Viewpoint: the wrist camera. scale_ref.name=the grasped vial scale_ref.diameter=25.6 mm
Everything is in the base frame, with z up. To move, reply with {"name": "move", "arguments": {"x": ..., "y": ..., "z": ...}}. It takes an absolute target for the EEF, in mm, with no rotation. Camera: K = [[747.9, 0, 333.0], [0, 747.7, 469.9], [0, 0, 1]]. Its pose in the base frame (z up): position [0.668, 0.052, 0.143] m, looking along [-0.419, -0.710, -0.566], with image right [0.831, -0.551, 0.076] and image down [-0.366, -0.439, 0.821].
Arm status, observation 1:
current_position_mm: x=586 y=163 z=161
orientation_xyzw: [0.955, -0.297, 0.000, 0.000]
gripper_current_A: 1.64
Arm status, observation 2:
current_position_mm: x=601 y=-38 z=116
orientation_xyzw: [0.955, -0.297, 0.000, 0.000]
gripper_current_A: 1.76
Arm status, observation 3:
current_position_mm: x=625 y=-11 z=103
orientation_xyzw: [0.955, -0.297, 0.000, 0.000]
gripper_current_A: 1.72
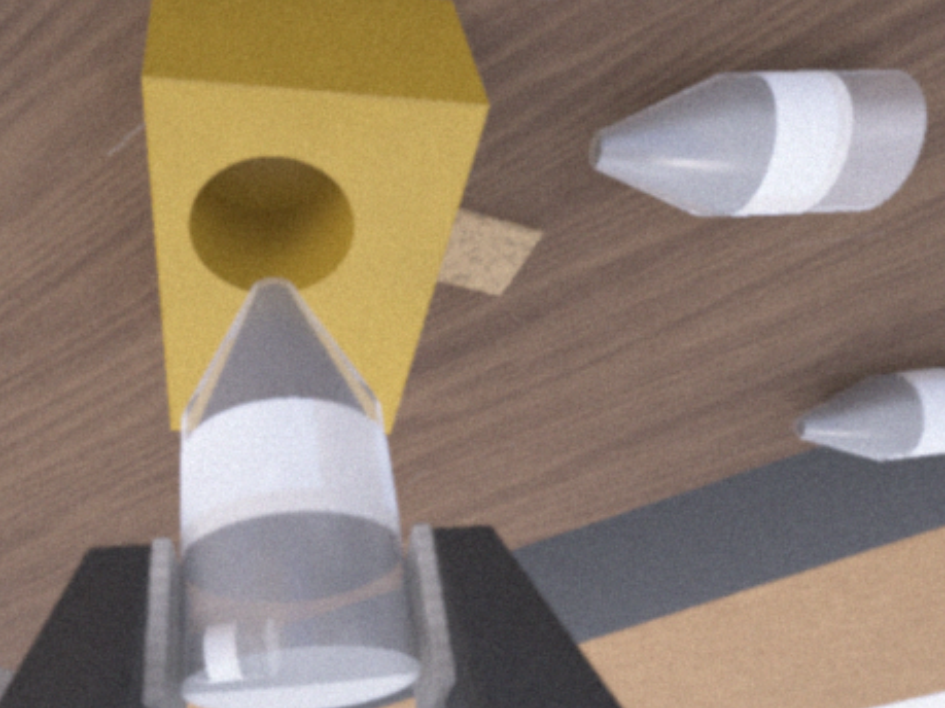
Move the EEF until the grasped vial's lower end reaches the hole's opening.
{"name": "move", "arguments": {"x": 621, "y": -18, "z": 78}}
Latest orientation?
[0.955, -0.297, 0.000, 0.000]
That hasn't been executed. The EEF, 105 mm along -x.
{"name": "move", "arguments": {"x": 520, "y": -11, "z": 103}}
